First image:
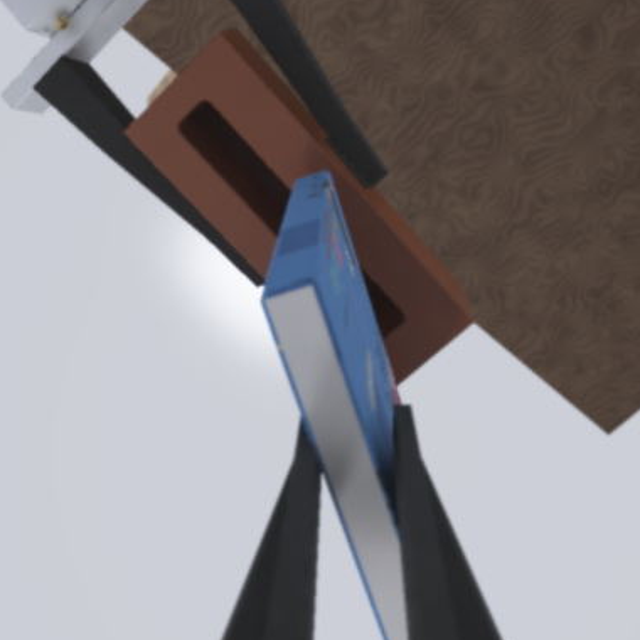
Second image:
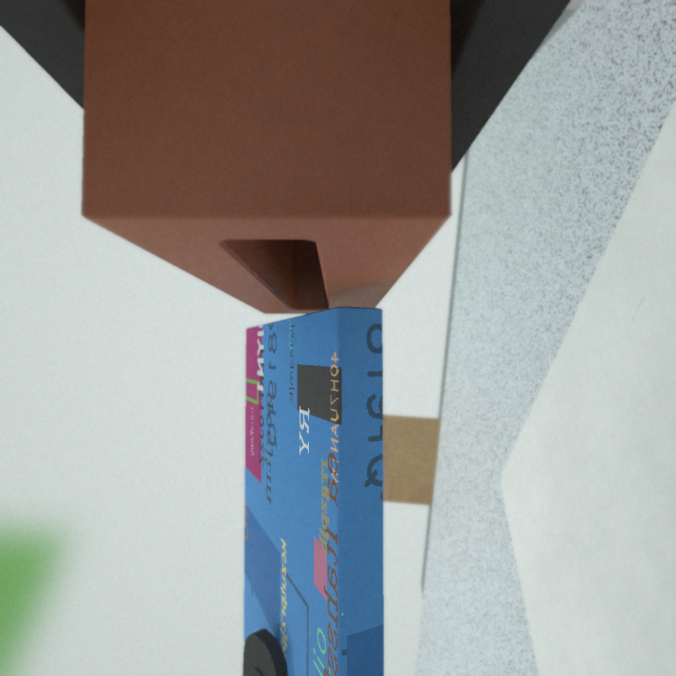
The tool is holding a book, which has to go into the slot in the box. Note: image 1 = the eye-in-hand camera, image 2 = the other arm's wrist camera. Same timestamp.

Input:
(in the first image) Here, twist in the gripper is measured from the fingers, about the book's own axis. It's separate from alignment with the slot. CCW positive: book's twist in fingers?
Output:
+16.2°

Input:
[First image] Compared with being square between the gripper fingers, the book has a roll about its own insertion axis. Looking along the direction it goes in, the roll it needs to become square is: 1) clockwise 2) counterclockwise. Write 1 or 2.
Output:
1

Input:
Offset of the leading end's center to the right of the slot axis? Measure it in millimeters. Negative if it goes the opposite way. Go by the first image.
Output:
16.5

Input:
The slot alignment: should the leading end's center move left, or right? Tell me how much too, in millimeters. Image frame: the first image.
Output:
left, 16.5 mm

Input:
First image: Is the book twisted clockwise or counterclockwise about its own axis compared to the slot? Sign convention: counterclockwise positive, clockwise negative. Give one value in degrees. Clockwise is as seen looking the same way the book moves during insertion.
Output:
-24.9

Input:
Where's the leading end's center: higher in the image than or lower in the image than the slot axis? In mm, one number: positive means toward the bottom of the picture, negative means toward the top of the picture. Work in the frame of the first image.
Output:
24.0

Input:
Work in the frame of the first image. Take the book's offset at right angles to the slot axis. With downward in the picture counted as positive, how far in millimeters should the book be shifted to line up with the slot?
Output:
-24.0 mm

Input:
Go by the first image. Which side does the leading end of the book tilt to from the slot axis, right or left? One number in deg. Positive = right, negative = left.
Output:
0.0

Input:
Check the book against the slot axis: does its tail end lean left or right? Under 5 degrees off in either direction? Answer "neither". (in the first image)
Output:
neither

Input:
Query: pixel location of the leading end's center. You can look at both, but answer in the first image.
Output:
x=355, y=313

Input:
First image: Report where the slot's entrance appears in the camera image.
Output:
x=296, y=227

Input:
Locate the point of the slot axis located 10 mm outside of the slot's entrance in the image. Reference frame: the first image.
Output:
x=294, y=235

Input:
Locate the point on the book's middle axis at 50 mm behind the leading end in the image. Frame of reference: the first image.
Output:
x=356, y=374

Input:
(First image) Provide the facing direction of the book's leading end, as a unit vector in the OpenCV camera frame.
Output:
[-0.02, -0.44, 0.90]

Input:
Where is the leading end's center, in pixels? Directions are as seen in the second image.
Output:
x=295, y=321

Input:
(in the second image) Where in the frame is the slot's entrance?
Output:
x=298, y=290

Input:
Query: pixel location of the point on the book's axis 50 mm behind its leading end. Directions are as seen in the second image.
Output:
x=294, y=498

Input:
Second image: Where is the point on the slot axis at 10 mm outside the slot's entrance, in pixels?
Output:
x=298, y=336

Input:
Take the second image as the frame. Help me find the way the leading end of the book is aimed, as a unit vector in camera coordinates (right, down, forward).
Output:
[0.00, -1.00, 0.04]

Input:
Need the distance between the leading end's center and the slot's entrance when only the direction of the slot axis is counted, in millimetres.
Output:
4.5 mm

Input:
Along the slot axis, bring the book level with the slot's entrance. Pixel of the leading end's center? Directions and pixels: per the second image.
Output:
x=295, y=305

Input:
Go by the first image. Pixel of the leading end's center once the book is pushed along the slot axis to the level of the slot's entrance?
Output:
x=355, y=308

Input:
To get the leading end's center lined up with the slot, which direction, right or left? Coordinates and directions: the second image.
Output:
right

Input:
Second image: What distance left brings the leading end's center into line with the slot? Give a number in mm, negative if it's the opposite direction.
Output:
-0.8

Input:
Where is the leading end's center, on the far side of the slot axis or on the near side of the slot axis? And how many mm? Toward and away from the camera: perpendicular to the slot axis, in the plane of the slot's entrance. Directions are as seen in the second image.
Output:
far side, 29.1 mm

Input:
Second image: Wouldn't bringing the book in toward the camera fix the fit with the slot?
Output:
Yes
